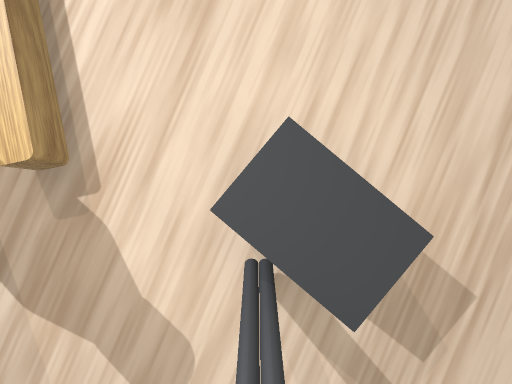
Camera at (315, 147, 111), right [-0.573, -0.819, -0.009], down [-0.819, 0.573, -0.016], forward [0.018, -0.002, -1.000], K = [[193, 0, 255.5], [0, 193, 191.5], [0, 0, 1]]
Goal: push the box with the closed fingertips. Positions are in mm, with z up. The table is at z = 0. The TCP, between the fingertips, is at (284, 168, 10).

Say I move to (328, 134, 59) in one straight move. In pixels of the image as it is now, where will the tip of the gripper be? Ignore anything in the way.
(271, 129)

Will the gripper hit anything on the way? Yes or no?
Yes

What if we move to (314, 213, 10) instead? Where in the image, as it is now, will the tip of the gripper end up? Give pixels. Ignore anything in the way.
(155, 268)

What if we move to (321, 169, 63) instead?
(172, 224)
